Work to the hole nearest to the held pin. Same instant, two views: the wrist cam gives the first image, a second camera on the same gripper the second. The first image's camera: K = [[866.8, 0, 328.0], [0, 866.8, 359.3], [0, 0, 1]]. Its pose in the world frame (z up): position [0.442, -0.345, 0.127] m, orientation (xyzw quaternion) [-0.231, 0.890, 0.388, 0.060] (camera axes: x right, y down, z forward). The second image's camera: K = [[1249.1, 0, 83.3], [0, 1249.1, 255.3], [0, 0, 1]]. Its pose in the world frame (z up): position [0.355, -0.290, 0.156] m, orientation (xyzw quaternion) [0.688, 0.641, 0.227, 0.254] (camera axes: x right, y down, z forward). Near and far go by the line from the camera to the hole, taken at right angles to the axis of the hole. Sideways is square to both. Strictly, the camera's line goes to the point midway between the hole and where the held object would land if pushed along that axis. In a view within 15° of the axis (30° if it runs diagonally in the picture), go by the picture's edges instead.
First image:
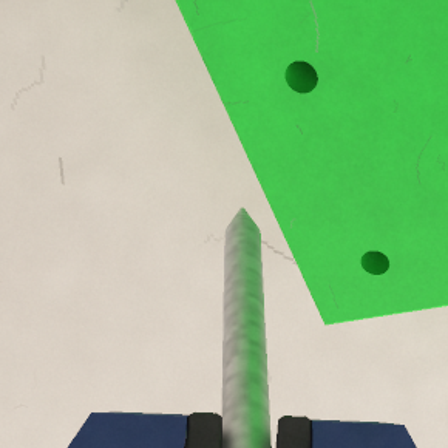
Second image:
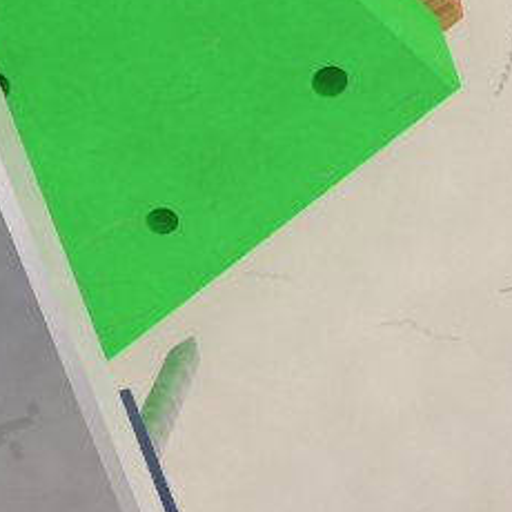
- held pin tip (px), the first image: (242, 209)
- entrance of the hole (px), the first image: (301, 77)
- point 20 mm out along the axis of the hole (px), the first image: (254, 157)
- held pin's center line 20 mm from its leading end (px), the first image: (244, 319)
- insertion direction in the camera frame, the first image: [0.22, -0.66, 0.72]
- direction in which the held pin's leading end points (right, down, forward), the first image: [-0.09, -0.61, 0.79]
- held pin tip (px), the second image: (193, 337)
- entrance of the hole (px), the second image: (162, 221)
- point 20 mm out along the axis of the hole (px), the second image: (159, 323)
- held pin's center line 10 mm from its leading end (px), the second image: (174, 380)
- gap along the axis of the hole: 0.0239 m
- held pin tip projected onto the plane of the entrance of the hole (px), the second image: (192, 213)
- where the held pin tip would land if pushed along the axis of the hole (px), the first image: (299, 107)
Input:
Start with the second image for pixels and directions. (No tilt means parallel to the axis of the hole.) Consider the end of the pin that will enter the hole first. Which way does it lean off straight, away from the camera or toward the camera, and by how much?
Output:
Away from the camera, 14°
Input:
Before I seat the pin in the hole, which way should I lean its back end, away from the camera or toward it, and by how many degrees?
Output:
Away from the camera, by 14 degrees.
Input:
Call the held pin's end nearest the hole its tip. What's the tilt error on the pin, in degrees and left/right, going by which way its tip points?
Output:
12° right
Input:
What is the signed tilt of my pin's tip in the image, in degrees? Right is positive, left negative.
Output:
12°
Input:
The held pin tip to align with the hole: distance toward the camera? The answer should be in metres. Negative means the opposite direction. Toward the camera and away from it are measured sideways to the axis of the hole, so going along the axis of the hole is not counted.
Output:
-0.0013
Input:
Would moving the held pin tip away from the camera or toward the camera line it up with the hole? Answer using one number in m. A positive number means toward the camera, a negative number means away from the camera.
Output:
-0.0013
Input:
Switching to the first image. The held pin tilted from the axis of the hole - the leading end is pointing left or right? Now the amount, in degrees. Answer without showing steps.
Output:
13° left
